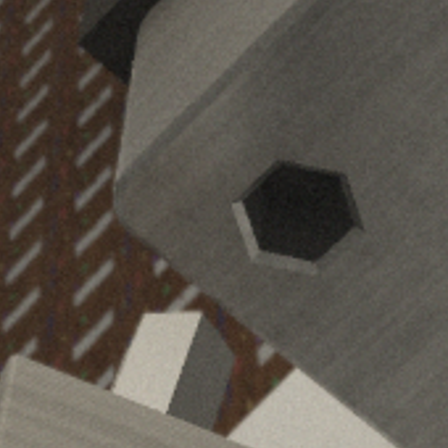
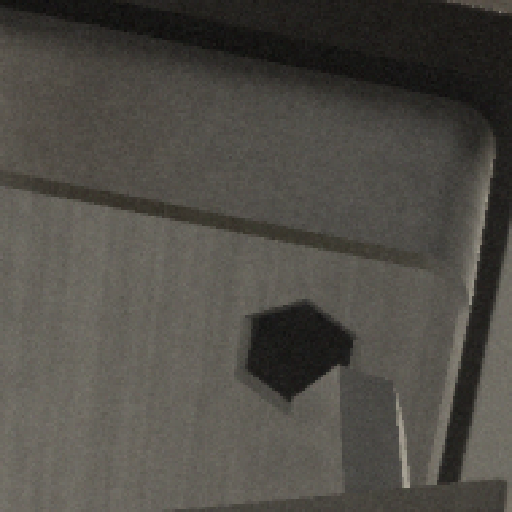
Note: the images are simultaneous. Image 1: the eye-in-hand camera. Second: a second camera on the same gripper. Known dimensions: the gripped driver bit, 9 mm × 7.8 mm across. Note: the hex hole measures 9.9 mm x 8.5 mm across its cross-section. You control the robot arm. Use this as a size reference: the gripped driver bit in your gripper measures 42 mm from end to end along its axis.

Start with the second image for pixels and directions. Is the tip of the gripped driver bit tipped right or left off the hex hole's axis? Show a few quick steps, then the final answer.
Tip at x=348, y=411
10 mm back along its center line: x=352, y=482
If it were straight, that would be at x=333, y=481
The difference has a component of 18.9 px right
At about 13.74 px/mm, that's 18.9 / 13.74 = 1.4 mm
Its back end leans asin(1.4 / 10) = 8° that way, so its tip points left
Answer: Left
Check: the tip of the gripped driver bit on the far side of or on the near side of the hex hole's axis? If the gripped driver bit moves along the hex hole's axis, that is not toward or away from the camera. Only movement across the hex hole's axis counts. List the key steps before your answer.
The second image: tip at x=348, y=411, hex hole at x=298, y=358
The first image: tip at x=180, y=354, hex hole at x=298, y=218
Let g be the gap along the axis, d the offset away from the second image's camera, and s the offset to the right in the second image
s ≈ 4.9 mm
In the second image it looks 2.9 mm out along the axis: 0.51 g + 0.86 d - 0.02 s = 2.9
In the first image it looks 11.0 mm out along the axis: 0.49 g - 0.61 d - 0.62 s = 11.0
Solving: g = 19.0 mm, d = -7.8 mm
Answer: Near side
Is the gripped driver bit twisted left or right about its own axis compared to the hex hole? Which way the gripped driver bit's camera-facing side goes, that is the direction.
Left
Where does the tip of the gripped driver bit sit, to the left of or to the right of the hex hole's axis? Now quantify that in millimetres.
Right, 4.9 mm
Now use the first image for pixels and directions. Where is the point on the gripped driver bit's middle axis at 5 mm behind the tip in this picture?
x=169, y=384
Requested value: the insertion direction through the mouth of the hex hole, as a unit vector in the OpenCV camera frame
[-0.01, -0.60, 0.80]
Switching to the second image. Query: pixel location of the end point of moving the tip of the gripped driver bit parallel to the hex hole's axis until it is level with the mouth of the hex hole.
x=375, y=294
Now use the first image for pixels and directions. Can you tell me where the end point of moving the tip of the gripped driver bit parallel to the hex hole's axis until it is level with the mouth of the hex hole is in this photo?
x=192, y=234
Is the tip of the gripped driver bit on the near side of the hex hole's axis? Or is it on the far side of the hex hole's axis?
Far side
